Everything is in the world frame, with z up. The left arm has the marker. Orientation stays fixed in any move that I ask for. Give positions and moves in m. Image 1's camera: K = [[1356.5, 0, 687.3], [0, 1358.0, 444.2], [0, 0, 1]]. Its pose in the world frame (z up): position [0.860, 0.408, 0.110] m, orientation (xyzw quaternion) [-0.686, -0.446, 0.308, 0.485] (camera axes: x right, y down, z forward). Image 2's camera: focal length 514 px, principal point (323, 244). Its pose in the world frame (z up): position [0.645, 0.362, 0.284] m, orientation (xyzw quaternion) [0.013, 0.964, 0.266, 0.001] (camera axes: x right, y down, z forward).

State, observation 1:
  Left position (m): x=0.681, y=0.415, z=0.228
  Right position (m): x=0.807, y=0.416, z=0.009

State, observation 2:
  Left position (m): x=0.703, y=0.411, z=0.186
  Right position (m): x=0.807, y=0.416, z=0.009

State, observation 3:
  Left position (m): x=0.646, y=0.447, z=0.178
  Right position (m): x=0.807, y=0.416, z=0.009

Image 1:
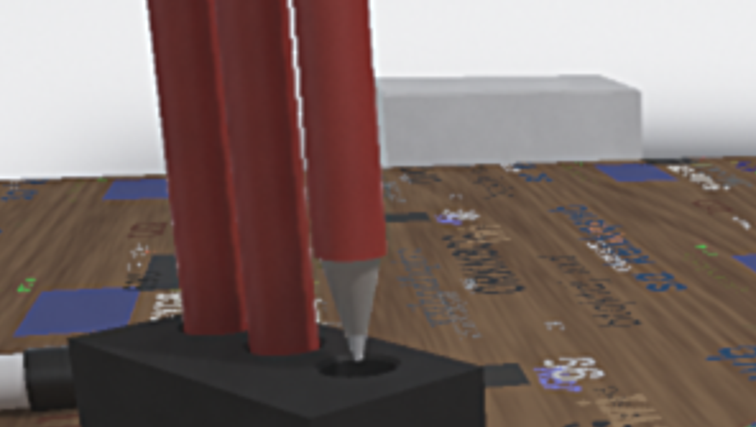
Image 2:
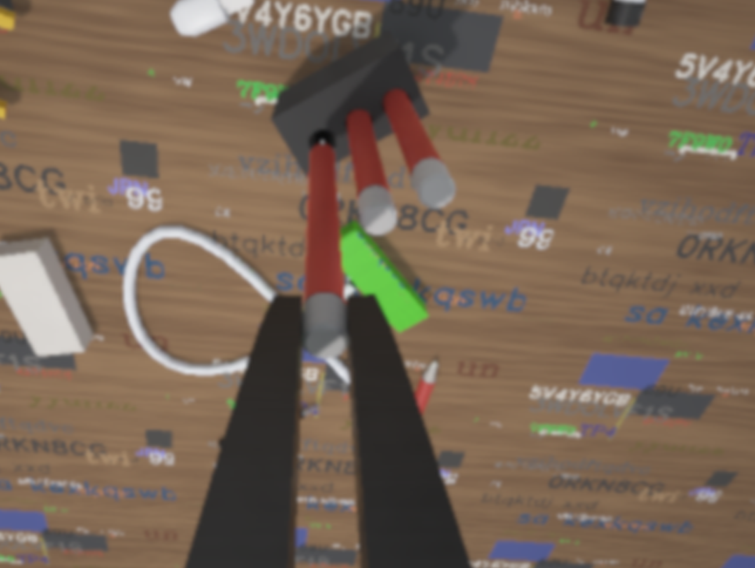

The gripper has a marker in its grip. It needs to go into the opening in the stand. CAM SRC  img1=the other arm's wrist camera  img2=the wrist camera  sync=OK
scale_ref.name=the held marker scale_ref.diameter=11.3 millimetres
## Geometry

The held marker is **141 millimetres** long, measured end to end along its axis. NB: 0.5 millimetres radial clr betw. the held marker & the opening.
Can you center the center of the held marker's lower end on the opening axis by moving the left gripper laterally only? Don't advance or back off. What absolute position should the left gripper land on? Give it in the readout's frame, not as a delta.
x=0.646, y=0.447, z=0.178

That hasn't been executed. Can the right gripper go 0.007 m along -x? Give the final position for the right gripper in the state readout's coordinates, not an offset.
x=0.800, y=0.416, z=0.009

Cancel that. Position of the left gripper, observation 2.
x=0.703, y=0.411, z=0.186
